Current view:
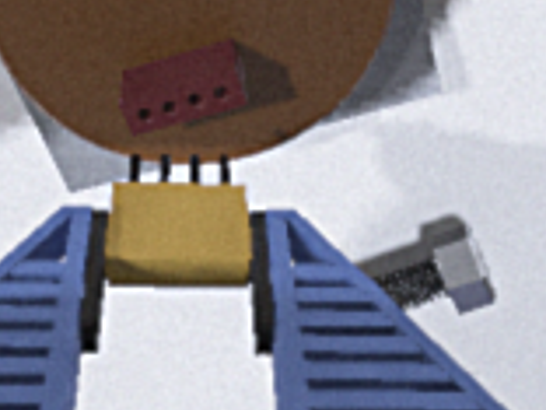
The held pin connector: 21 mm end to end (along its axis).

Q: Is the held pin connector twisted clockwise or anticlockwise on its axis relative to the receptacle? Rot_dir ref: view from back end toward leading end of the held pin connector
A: Clockwise

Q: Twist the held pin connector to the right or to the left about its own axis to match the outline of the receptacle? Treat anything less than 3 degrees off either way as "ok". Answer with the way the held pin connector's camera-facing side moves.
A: Left

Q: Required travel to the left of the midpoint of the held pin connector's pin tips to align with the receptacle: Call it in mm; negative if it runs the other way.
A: -0.3
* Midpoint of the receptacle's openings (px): (182, 104)
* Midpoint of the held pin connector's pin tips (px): (179, 158)
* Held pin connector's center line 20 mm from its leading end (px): (178, 270)
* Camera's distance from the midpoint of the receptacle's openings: 13.7 cm
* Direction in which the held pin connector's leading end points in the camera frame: [0.01, -0.62, 0.79]
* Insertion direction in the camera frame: [0.01, -0.62, 0.79]
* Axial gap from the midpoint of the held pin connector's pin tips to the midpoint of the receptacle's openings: 13.1 mm
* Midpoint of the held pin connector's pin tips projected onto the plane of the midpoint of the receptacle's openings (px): (180, 99)
